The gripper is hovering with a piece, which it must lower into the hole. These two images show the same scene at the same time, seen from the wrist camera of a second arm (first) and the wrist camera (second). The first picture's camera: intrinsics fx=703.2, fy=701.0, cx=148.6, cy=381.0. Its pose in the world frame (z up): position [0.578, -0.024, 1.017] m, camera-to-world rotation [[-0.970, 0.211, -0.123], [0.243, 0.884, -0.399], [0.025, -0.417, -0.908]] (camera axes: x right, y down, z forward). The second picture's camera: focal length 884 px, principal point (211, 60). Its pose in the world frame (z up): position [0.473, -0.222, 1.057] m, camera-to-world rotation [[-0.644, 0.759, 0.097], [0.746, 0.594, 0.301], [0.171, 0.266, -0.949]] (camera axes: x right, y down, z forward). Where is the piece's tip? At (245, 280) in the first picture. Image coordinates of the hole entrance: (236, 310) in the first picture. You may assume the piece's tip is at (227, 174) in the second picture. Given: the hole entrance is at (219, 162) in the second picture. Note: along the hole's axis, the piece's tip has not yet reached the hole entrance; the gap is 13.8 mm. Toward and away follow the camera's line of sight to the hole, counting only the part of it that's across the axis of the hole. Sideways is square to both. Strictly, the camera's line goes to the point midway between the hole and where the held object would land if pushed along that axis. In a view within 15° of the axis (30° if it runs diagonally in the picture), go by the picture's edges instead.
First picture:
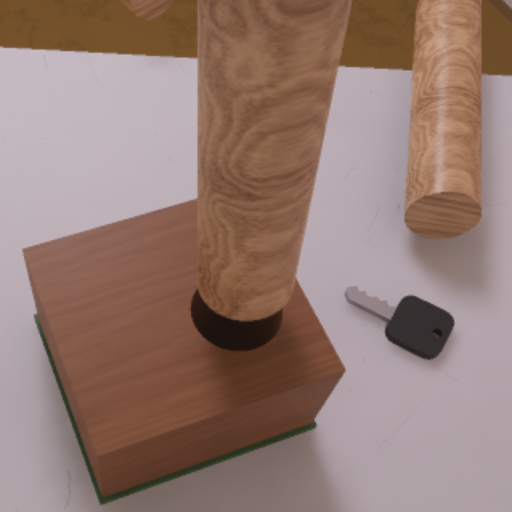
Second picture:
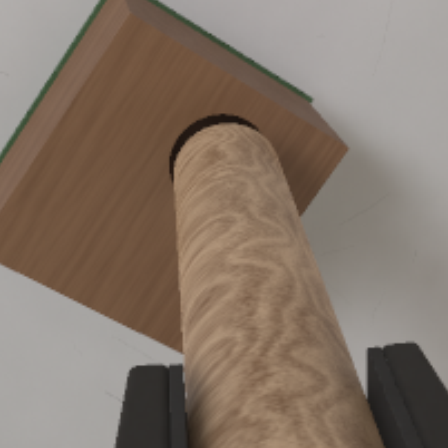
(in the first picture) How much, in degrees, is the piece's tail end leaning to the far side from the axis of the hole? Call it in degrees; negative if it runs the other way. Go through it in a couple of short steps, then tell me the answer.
If it were straight, the piece would be seen about 34° from end-on
It's seen about 37° from end-on
Its tail end leans 37 - 34 = 3° to the far side, so its tip points to the near side
Answer: +3
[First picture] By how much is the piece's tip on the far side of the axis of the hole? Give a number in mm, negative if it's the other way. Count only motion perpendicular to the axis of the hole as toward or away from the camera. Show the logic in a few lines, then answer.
The first picture: tip at (245, 280), hole at (236, 310)
The second picture: tip at (227, 174), hole at (219, 162)
Let g be the gap along the axis, d the offset away from the first picture's camera, and s the offset to the right in the first picture
s ≈ 0.2 mm
In the first picture it looks 9.3 mm out along the axis: 0.52 g + 0.85 d = 9.3
In the second picture it looks 3.6 mm out along the axis: 0.41 g - 0.91 d + 0.07 s = 3.6
Solving: g = 14.0 mm, d = 2.4 mm
Answer: +2.4
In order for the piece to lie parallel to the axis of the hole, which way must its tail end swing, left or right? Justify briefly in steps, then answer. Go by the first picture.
Tip at (245, 280)
50 mm back along its center line: (258, 154)
If it were straight, that would be at (276, 165)
The difference has a component of 21.0 px left
At about 4.21 px/mm, that's 21.0 / 4.21 = 5.0 mm
Its tail end leans asin(5.0 / 50) = 6° that way, so its tip points right
Answer: Right
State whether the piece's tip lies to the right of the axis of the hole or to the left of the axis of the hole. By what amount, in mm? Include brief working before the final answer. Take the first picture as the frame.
Tip at (245, 280), hole at (236, 310)
Gap along the axis ≈ 13.8 mm
Pushed straight in, it lands at (238, 304)
Its miss has a component of 0.7 px right
Scale that way ≈ 3.15 px/mm
Offset = 0.7 / 3.15 = 0.2 mm
Answer: Right, 0.2 mm
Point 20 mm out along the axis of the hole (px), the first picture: (246, 275)
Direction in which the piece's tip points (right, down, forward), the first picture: [0.06, 0.48, 0.88]
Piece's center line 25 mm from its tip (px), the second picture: (235, 213)
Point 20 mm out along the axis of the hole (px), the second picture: (233, 190)
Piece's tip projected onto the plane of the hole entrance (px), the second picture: (217, 155)
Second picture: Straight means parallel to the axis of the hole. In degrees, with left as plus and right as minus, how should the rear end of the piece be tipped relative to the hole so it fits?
-5°
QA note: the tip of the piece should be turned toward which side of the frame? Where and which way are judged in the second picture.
Left
